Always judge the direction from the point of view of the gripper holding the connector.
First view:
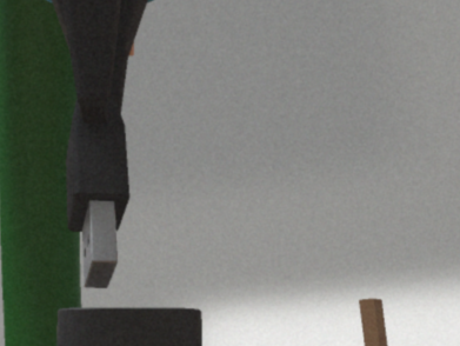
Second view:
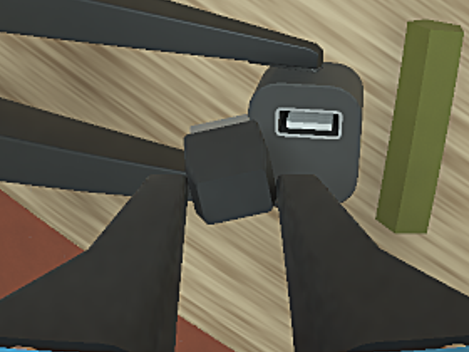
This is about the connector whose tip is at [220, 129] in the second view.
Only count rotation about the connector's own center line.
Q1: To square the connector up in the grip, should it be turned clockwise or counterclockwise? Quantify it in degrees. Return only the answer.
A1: clockwise, 12 degrees
